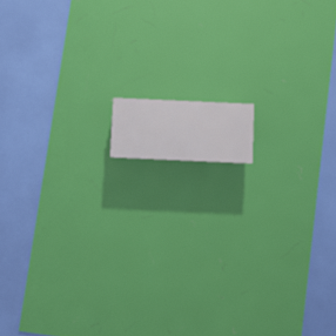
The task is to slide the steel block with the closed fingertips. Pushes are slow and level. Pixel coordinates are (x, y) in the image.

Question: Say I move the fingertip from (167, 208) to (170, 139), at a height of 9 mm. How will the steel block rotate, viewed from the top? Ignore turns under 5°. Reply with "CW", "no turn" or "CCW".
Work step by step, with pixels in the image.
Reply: In the image, it goes mostly up.
The center of mass is at (181, 131).
The push's line passes left of the center of mass.
Pushing up, left of the center of mass, turns it clockwise.
Answer: CW
